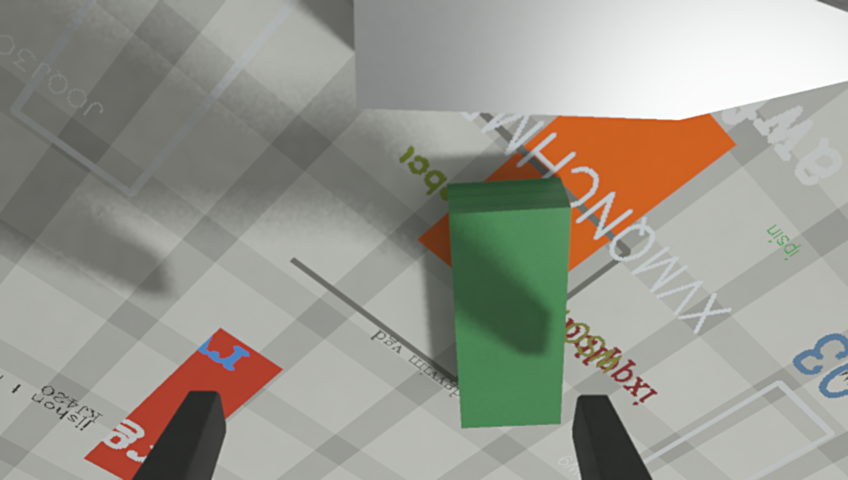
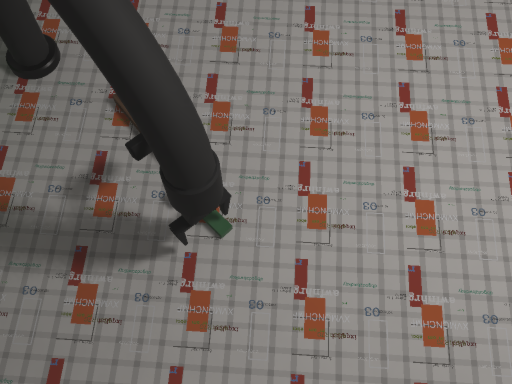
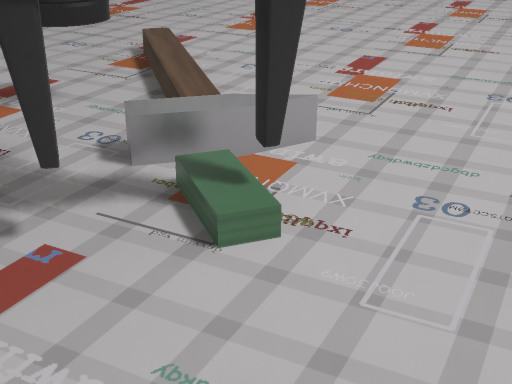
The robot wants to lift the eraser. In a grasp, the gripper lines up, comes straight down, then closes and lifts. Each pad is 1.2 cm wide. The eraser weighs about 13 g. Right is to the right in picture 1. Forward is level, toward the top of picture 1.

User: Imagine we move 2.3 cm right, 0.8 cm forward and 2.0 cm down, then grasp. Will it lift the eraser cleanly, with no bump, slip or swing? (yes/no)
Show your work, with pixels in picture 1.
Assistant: Open fingertips: [351, 313] and [673, 316]
Their height above the table: 0.8 cm
Way in: clear.
The fingers overlap it by 0.4 cm from their tips.
Width at the pads: 2.2 cm
Once gripped, the pads press on it head-on.
Weight: about 13 g
Center of mass: [507, 311], 0.1 cm horizontally from the middle of where it's gripped
The pads can hold that.
Answer: yes
